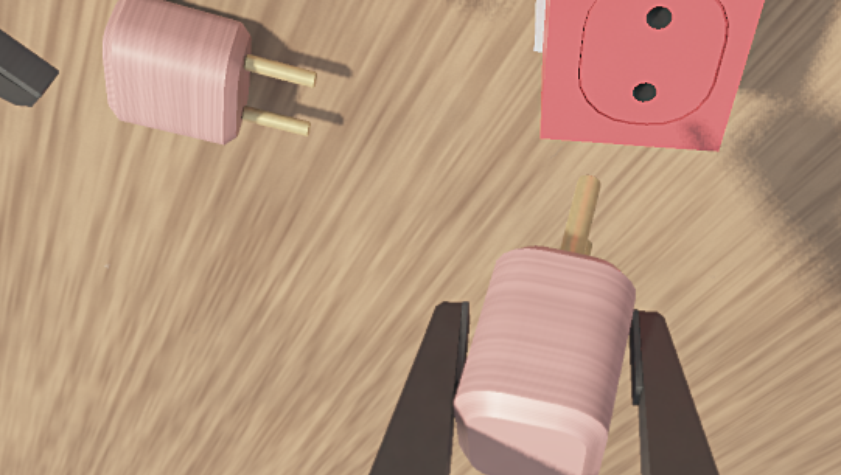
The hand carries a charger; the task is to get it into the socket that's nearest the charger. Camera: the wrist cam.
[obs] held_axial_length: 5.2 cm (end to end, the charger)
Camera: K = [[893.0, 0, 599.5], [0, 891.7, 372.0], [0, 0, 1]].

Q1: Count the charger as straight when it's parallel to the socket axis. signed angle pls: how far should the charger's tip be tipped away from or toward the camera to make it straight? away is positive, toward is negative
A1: +3°
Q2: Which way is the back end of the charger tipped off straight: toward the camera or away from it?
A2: The back end is tipped away from the camera.
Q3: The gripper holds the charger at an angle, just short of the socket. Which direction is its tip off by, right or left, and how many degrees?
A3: Right, 12 degrees
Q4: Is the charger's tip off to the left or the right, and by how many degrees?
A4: The right, 12°
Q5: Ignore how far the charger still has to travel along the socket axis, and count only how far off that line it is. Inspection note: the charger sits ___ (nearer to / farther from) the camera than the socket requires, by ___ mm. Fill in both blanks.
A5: Farther from, 4.5 mm
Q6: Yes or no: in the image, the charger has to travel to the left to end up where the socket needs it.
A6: No
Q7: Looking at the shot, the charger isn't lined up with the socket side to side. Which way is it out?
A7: Left
